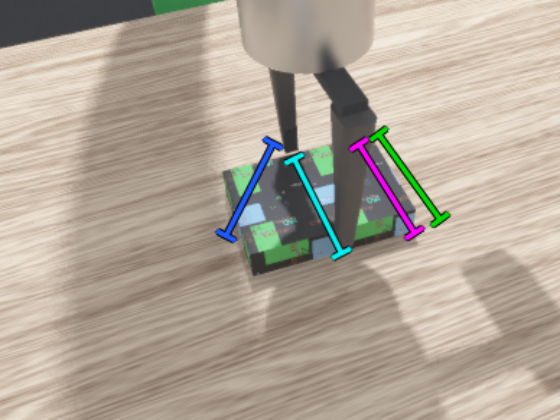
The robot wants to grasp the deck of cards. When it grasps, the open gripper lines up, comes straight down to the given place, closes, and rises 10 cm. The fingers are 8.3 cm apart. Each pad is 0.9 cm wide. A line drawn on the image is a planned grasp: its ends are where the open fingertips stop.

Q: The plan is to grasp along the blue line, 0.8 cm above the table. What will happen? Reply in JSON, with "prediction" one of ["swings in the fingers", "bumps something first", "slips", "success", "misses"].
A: {"prediction": "slips"}
